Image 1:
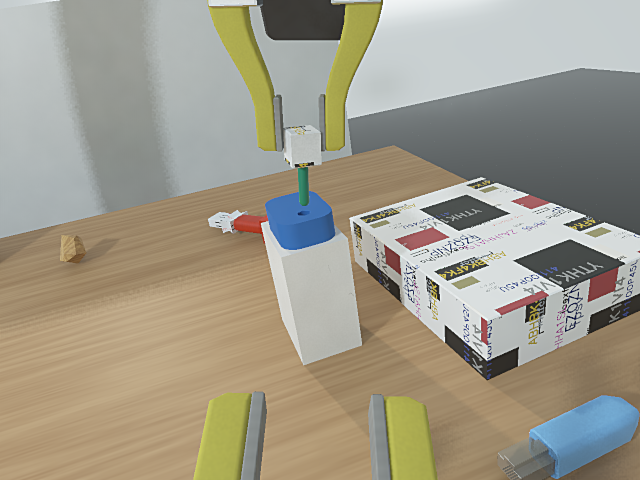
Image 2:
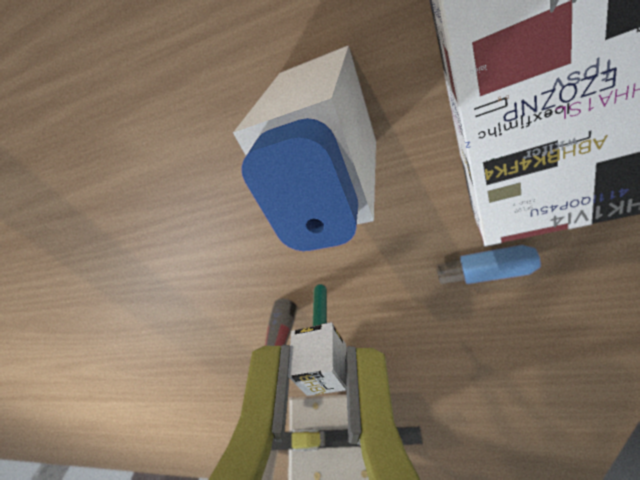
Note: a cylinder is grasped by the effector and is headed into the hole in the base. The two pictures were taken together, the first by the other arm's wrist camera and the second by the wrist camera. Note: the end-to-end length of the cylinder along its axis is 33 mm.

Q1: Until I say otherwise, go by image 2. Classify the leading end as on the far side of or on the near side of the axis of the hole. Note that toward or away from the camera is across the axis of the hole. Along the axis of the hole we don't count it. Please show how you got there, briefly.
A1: Image 2: leading end at (320, 285), hole at (315, 226)
Image 1: leading end at (304, 205), hole at (304, 212)
Let g be the gap along the axis, d the offset away from image 2's camera, and s the offset to the right in image 2
s ≈ 5.6 mm
In image 2 it looks 18.7 mm out along the axis: 0.65 g + 0.76 d - 0.03 s = 18.7
In image 1 it looks 3.0 mm out along the axis: 0.92 g - 0.36 d - 0.11 s = 3.0
Solving: g = 10.2 mm, d = 16.1 mm
=> far side
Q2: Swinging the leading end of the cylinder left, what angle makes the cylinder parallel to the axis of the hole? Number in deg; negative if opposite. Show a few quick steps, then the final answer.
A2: Leading end at (320, 285)
30 mm back along its center line: (318, 373)
If it were straight, that would be at (304, 372)
The difference has a component of 13.8 px right
At about 3.78 px/mm, that's 13.8 / 3.78 = 3.7 mm
Its tail end leans asin(3.7 / 30) = 7° that way, so its leading end points left
=> -7
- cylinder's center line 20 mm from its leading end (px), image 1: (302, 160)
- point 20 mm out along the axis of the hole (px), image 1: (296, 172)
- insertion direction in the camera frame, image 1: [0.15, 0.89, 0.44]
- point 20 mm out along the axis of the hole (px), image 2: (304, 272)
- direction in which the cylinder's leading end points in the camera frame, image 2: [0.02, -0.68, 0.74]
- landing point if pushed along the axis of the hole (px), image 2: (324, 263)
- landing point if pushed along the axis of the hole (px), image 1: (308, 227)
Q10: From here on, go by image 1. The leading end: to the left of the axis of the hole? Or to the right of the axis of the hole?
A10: right
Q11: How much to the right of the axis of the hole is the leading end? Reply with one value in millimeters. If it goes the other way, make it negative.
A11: 0.8
